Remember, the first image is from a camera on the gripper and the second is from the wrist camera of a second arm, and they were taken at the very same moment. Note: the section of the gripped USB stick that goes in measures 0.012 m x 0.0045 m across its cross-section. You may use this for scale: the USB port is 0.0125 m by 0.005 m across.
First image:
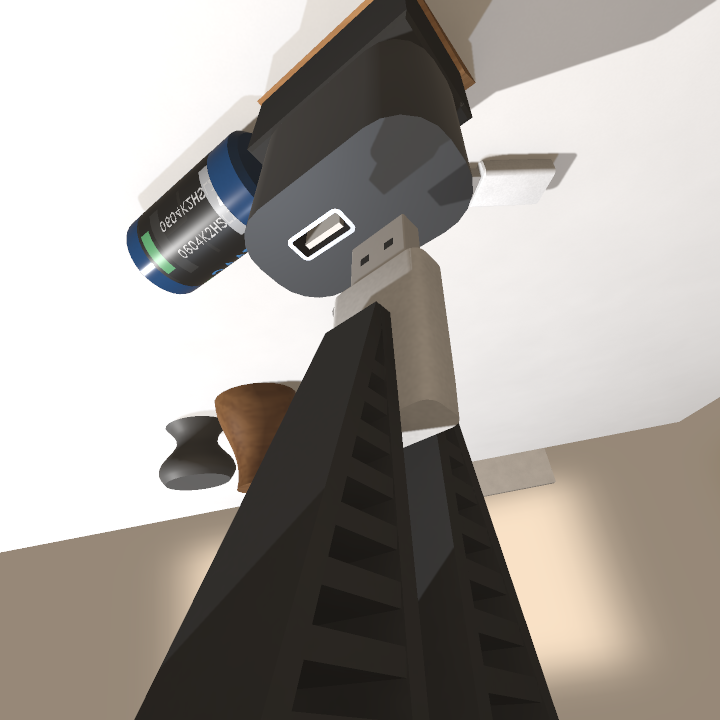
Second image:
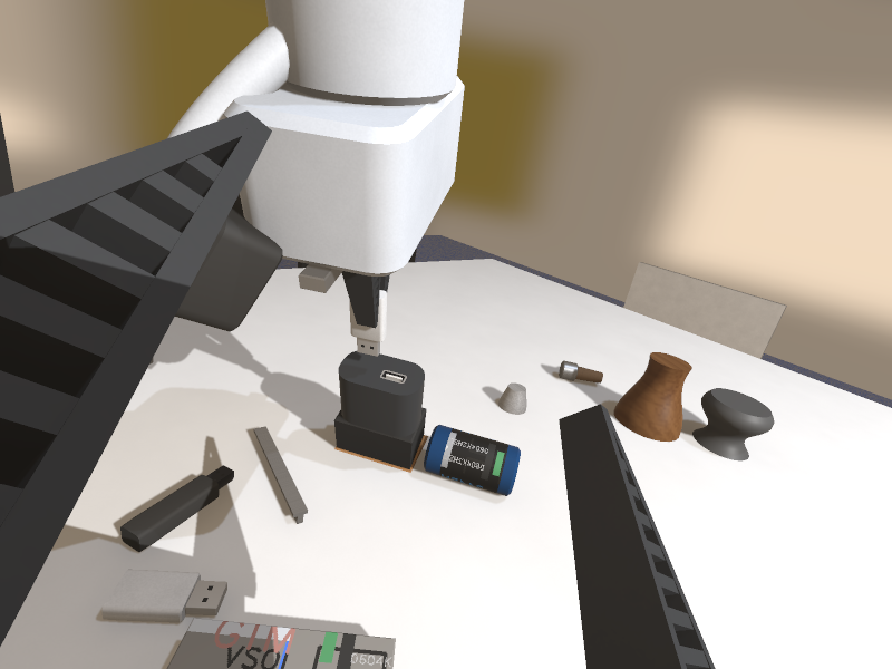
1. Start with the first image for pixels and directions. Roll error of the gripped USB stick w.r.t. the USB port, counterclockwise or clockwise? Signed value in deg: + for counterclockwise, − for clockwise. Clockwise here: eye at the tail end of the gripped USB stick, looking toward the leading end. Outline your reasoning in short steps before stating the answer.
Across its leading end, its midline runs from (359, 257) to (410, 220)
Matched to the USB port, that would run from (358, 255) to (412, 222)
So it's rolled about 4° counterclockwise
=> 4

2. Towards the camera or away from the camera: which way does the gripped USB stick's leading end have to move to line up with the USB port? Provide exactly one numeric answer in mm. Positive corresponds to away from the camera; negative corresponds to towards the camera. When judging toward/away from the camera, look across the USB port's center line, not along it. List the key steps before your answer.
The first image: leading end at (384, 239), USB port at (321, 235)
The second image: leading end at (368, 352), USB port at (393, 376)
Let g be the gap along the axis, d the offset away from the first image's camera, and s the offset to the right in the first image
s ≈ 12.3 mm
In the first image it looks -0.8 mm out along the axis: 0.6 g + 0.8 d - 0.08 s = -0.8
In the second image it looks -14.1 mm across the axis (right is positive): 0.88 d - 0.48 s = -14.1
Solving: g = 12.7 mm, d = -9.3 mm
=> 9.3

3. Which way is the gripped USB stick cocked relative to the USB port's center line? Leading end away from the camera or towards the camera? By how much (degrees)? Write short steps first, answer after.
Leading end at (384, 239)
10 mm back along its center line: (385, 276)
If it were straight, that would be at (385, 276)
The difference has a component of 0.0 px away from the camera
At about 4.59 px/mm, that's 0.0 / 4.59 = 0.0 mm
Its tail end leans asin(0.0 / 10) = 0° that way
=> 0°
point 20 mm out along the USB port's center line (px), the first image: (313, 302)
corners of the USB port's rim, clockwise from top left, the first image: (291, 242), (335, 211), (351, 228), (307, 257)
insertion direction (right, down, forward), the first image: [0.01, -0.77, 0.64]
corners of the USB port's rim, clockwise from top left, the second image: (384, 370), (405, 376), (402, 382), (381, 376)
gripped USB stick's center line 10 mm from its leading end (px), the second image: (368, 338)
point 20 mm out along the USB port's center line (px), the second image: (394, 350)
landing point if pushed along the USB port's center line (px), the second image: (369, 368)
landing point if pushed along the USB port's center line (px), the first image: (383, 200)

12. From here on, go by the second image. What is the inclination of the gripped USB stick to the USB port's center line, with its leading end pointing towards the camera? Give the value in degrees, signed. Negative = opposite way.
0

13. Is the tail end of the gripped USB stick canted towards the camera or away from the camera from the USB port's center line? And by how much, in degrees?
0°
